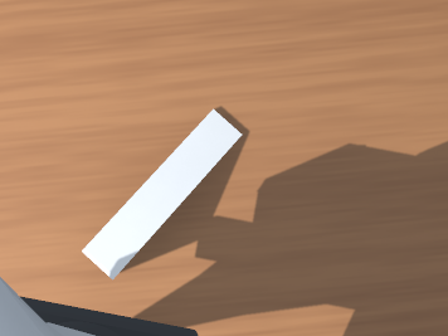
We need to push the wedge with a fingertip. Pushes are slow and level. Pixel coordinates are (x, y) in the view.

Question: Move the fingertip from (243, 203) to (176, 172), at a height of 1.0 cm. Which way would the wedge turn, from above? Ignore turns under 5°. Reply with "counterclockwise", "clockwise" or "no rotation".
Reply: counterclockwise

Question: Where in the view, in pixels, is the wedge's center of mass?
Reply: (148, 209)

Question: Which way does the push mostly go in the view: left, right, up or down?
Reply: left
